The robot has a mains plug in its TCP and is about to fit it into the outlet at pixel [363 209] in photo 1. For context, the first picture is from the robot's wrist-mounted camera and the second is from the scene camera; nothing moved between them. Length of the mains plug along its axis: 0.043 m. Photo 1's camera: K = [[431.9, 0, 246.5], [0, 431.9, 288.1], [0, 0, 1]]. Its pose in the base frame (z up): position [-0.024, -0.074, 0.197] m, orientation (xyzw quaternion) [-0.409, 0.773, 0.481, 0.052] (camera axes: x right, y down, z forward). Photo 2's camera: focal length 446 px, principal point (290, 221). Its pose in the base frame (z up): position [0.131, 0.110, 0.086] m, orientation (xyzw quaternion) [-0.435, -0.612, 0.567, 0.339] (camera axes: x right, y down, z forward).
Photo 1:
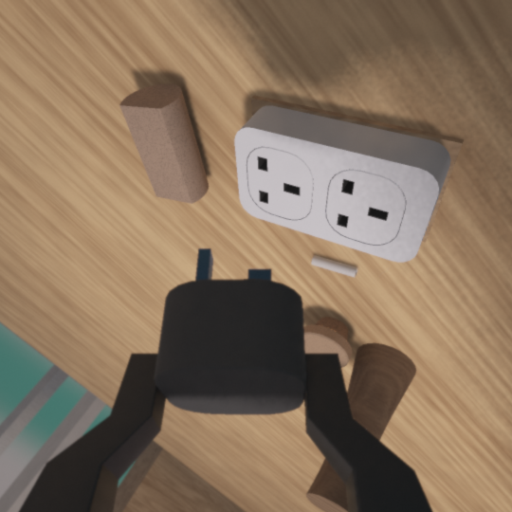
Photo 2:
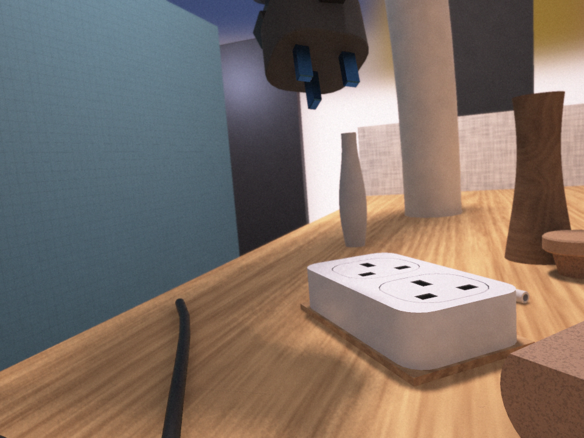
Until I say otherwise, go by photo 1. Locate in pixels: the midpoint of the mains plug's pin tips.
(238, 271)
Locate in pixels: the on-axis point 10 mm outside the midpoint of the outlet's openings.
(356, 222)
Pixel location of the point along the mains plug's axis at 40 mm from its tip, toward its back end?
(233, 384)
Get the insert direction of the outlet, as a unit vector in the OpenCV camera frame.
[0.47, -0.70, 0.53]
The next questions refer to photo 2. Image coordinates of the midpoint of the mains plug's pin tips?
(320, 95)
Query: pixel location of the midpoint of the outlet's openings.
(375, 267)
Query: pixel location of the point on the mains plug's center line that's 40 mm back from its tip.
(310, 25)
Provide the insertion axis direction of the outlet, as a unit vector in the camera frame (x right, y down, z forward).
[0.08, 0.99, 0.13]
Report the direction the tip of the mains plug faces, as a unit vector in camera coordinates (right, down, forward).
[0.10, 0.93, -0.34]
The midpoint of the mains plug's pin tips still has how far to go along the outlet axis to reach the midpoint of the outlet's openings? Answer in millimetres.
88.9 mm
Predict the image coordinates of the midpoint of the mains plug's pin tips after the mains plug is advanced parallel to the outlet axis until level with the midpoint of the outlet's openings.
(333, 286)
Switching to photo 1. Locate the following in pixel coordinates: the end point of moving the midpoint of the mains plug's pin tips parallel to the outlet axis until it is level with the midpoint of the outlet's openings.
(333, 137)
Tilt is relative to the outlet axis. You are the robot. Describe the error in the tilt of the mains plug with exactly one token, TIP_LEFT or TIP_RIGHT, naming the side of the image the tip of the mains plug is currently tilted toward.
TIP_LEFT
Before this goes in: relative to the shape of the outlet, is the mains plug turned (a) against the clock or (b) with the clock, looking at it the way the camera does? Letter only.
b
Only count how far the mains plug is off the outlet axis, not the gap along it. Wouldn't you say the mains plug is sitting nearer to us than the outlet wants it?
Yes
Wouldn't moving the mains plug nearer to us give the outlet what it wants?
No
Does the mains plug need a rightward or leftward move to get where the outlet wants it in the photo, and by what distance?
Rightward, 30.1 mm
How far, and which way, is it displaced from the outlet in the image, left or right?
30.1 mm left
